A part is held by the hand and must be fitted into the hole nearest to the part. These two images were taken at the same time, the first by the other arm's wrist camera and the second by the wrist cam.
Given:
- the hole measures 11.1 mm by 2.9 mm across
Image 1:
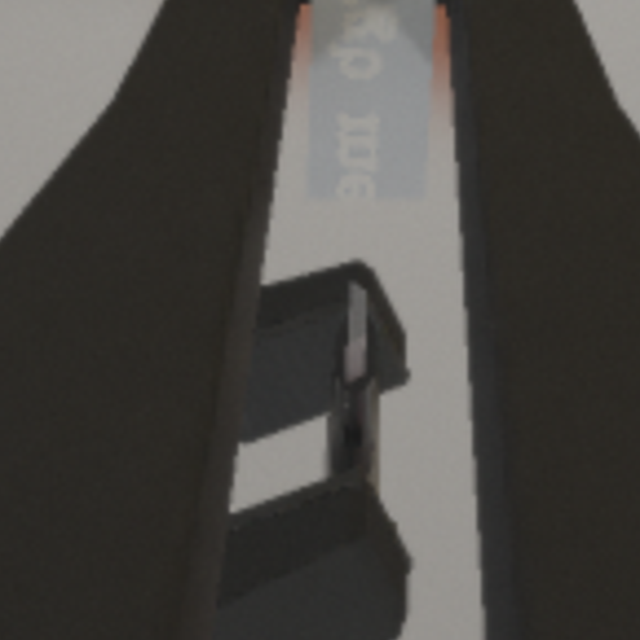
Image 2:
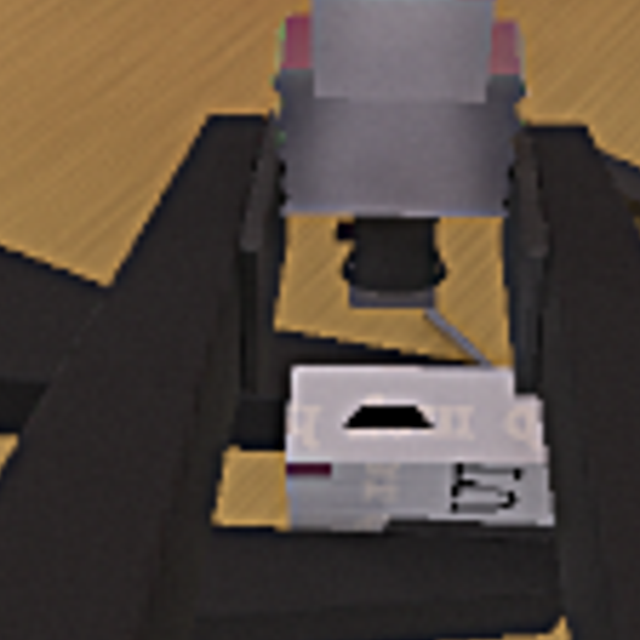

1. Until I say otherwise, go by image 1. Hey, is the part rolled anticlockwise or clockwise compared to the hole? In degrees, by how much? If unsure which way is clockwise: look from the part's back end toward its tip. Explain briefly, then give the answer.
Across its tip, its midline runs from (349, 311) to (366, 311)
Matched to the hole, that would run from (349, 311) to (366, 311)
So it's rolled about 0°
Final answer: 0°

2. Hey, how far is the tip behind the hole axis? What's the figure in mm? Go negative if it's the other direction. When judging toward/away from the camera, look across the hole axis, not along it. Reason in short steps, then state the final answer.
Image 1: tip at (357, 311), hole at (365, 122)
Image 2: tip at (392, 300), hole at (388, 416)
Let g be the gap along the axis, d the offset away from image 1's camera, and s the offset to the right in image 1
s ≈ 0.0 mm
In image 1 it looks 20.9 mm out along the axis: 0.79 g - 0.61 d = 20.9
In image 2 it looks 0.0 mm across the axis (right is positive): 1.0 d = 0.0
Solving: g = 26.5 mm, d = 0.0 mm
Final answer: 0.0

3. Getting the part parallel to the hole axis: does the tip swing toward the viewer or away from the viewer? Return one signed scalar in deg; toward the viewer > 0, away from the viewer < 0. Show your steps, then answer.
Tip at (357, 311)
20 mm back along its center line: (352, 444)
If it were straight, that would be at (352, 444)
The difference has a component of 0.0 px away from the viewer
At about 7.71 px/mm, that's 0.0 / 7.71 = 0.0 mm
Its back end leans asin(0.0 / 20) = 0° that way
Final answer: 0
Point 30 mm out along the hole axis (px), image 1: (356, 336)
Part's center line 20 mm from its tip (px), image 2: (396, 191)
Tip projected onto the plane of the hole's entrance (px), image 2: (388, 416)
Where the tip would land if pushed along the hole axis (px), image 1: (365, 122)
